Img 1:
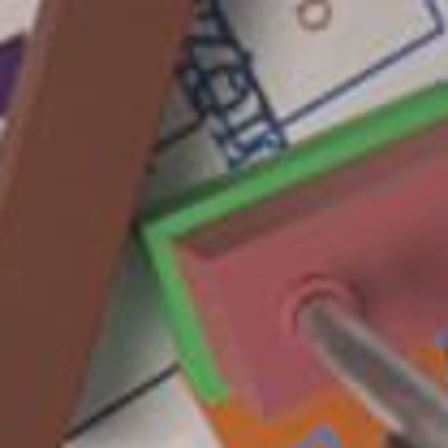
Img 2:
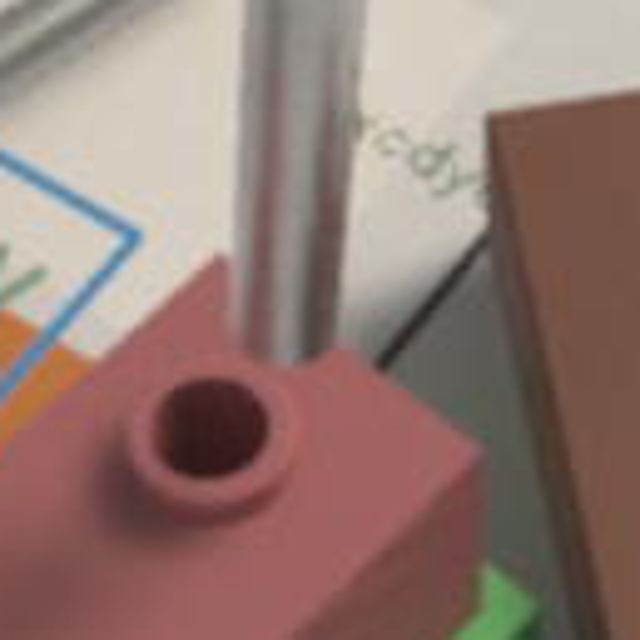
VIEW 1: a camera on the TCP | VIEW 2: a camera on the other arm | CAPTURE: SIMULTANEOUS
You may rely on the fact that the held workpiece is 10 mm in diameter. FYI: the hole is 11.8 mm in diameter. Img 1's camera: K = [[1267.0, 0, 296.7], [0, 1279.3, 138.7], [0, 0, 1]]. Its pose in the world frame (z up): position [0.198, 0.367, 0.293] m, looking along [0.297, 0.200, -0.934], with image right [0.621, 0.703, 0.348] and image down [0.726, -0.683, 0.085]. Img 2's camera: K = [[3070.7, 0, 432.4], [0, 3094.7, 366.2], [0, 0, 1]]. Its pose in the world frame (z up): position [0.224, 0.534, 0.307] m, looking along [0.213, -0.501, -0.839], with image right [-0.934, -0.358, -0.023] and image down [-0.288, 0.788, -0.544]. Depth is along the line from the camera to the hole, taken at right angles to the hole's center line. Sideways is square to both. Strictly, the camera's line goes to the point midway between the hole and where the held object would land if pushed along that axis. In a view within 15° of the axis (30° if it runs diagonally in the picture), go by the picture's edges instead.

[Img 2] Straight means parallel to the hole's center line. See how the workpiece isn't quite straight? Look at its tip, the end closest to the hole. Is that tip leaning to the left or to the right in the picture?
Left

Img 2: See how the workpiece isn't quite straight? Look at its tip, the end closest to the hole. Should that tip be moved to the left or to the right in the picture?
Right

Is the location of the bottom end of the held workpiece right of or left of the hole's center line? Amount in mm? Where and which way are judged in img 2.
Right, 8.2 mm

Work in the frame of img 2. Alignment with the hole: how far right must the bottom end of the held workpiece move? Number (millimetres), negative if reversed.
-8.2

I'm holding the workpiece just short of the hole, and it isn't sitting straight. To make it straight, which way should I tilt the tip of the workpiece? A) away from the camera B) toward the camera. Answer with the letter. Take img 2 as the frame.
A

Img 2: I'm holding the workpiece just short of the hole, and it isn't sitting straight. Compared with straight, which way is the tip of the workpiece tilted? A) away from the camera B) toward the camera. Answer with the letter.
B

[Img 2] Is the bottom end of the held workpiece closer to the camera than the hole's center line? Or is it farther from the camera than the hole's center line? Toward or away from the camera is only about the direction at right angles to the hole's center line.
Closer
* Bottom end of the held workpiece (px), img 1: [322, 321]
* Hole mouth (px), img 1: [322, 318]
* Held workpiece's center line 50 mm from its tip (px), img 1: [407, 396]
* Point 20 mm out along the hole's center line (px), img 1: [360, 341]
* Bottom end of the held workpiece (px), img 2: [283, 323]
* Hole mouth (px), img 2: [209, 428]
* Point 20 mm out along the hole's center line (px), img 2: [190, 311]
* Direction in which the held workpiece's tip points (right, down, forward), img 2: [-0.08, 0.59, 0.81]
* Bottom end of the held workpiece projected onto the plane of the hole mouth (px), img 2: [295, 430]
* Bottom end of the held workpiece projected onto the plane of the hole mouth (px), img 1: [289, 301]
